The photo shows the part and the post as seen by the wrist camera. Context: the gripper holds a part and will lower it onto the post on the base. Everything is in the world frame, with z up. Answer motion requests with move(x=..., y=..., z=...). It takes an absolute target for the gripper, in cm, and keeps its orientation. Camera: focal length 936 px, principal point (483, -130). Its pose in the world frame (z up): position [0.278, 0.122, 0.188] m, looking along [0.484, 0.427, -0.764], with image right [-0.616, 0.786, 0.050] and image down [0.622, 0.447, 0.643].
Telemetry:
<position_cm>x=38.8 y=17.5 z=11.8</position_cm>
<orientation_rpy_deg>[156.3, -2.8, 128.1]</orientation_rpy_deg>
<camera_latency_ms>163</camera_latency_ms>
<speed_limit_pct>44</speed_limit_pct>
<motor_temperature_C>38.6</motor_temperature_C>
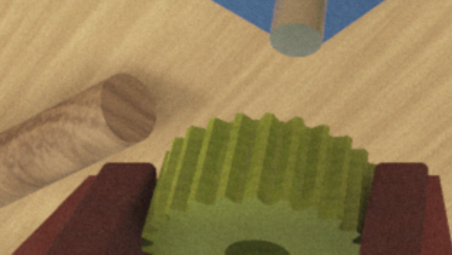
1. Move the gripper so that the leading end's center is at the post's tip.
move(x=38.5, y=17.5, z=9.6)
